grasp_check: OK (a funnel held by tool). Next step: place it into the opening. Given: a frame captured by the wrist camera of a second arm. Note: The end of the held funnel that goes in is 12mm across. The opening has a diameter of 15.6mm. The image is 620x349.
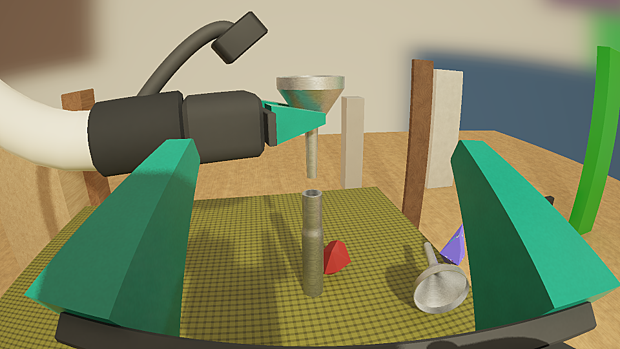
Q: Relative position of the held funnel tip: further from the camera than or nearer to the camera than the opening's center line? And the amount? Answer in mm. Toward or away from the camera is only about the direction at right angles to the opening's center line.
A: Hard to tell from this view: probably between 5 mm nearer and 6 mm further. I'd look again from closer, or from another side.
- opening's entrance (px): (312, 192)
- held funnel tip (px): (311, 176)
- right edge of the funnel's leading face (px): (317, 176)
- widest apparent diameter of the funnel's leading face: 10 px
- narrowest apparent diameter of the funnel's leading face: 3 px
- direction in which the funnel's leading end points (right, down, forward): [0.01, 0.94, 0.34]
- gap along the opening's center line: 16 mm
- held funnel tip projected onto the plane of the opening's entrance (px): (312, 192)
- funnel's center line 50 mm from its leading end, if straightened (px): (311, 124)
